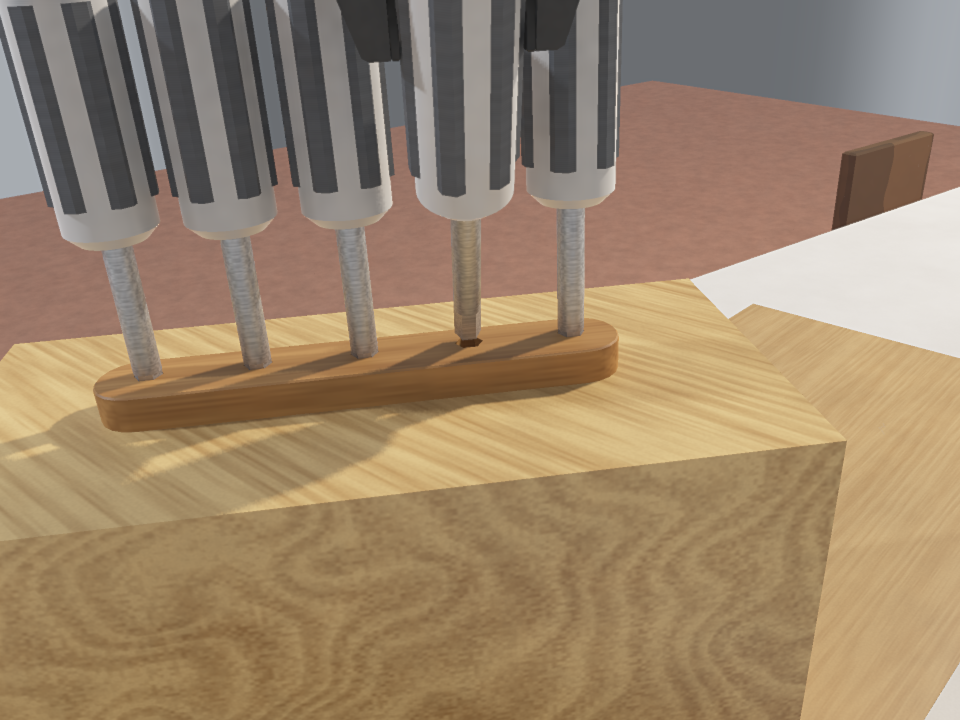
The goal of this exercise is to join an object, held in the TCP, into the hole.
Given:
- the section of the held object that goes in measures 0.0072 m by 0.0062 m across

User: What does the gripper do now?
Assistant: Swing the object's tail end 22.7° away from the viewer, pivoting on its tip. Shift the object 0.8 mm toward the viewer. Then guide it straight in.
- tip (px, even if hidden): (467, 332)
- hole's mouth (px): (469, 342)
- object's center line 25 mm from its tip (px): (466, 263)
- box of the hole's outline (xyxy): [455, 336, 482, 347]
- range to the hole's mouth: 23.2 cm
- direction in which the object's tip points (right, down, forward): [0.00, 0.65, 0.76]
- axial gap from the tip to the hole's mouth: 2.6 mm
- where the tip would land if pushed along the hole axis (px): (468, 340)
